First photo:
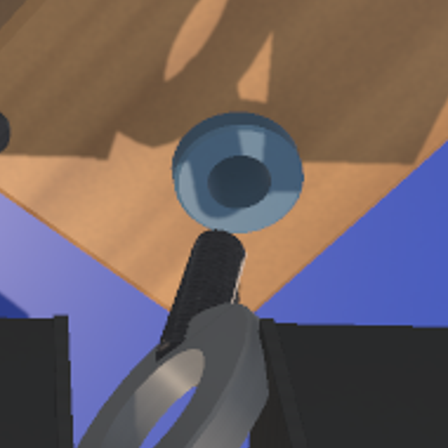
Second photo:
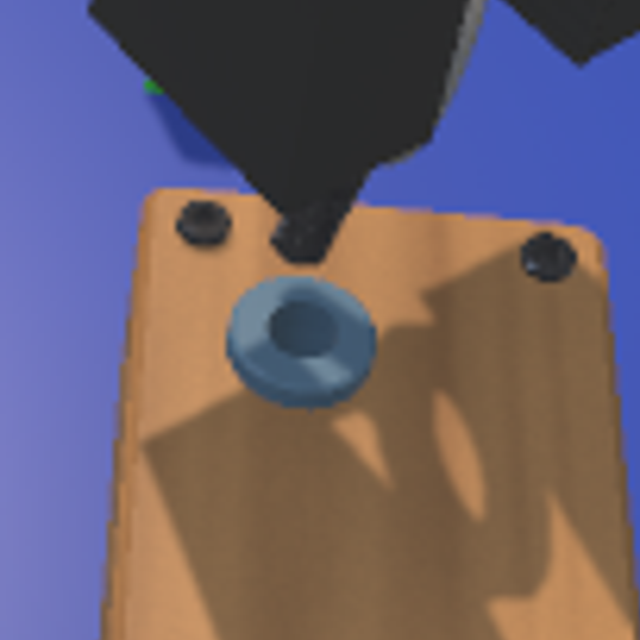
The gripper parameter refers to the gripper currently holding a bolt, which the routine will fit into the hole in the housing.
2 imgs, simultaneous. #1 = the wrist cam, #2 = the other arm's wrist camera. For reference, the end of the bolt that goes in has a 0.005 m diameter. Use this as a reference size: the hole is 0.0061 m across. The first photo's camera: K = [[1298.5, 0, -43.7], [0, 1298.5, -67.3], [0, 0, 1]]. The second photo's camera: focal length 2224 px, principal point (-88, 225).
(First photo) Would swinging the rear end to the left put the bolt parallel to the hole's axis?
no
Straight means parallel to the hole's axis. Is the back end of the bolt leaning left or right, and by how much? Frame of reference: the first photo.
Left, 17°
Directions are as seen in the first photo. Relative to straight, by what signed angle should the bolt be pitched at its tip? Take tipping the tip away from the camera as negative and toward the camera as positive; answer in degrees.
+5°
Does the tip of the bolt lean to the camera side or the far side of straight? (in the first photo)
It leans to the far side, by 5°.
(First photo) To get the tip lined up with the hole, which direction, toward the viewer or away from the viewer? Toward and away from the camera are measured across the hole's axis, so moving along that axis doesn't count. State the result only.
toward
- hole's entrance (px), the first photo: (239, 182)
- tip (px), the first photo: (220, 250)
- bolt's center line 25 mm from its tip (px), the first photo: (162, 431)
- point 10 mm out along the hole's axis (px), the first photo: (255, 245)
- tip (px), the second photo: (296, 249)
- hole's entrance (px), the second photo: (303, 330)
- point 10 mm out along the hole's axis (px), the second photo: (321, 254)
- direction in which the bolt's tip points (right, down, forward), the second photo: [-0.27, 0.73, 0.63]
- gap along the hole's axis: 4.5 mm
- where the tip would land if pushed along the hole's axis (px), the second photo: (289, 282)
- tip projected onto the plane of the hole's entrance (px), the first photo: (214, 222)
